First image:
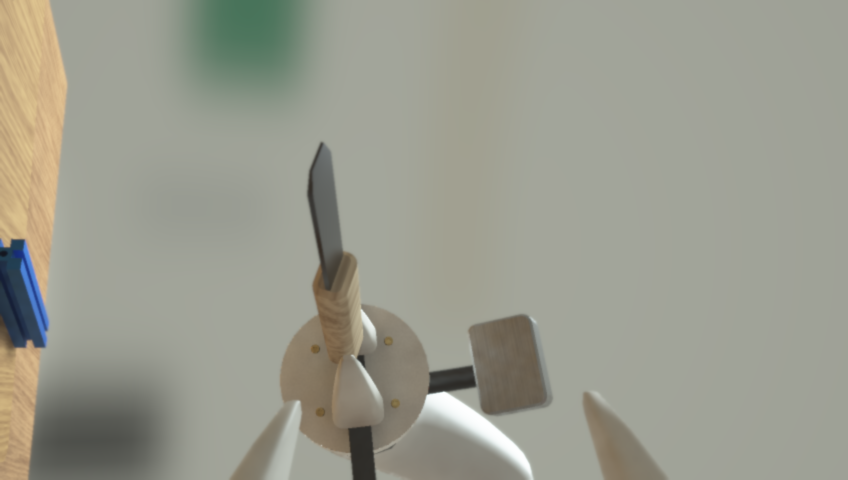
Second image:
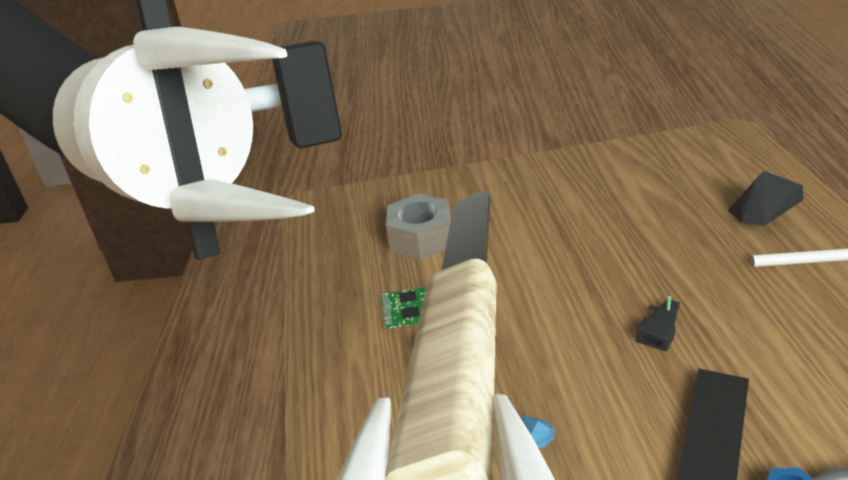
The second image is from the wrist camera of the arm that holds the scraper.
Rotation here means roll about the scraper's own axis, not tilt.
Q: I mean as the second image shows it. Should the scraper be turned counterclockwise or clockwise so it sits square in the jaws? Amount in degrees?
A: clockwise, 23 deg
